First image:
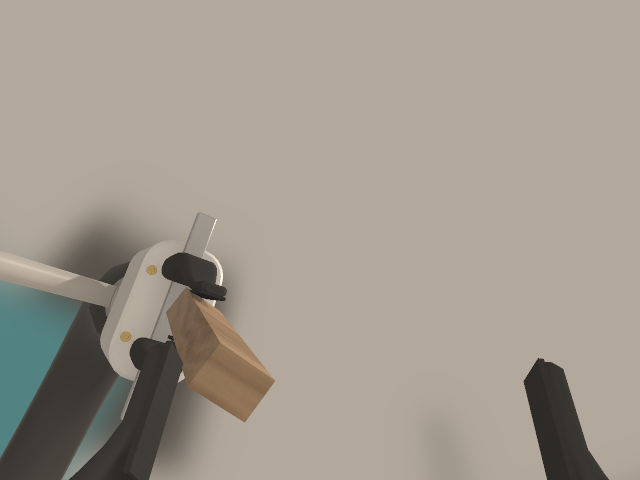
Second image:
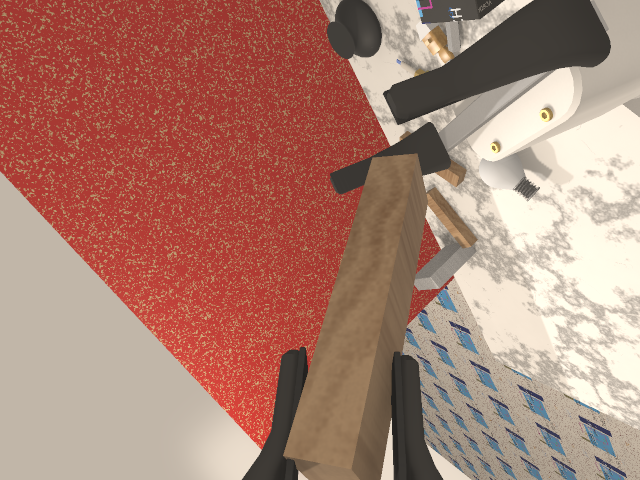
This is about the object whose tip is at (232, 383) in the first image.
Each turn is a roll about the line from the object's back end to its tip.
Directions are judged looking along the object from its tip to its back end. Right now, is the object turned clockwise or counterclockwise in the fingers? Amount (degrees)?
clockwise, 17 degrees
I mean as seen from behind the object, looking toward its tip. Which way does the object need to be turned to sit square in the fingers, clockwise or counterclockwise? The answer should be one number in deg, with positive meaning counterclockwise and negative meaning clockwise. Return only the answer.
-17
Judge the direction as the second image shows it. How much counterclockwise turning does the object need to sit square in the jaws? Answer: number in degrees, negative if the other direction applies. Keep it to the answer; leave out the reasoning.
-17
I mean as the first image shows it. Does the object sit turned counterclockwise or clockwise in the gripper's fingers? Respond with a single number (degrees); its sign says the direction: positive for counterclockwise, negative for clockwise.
-17
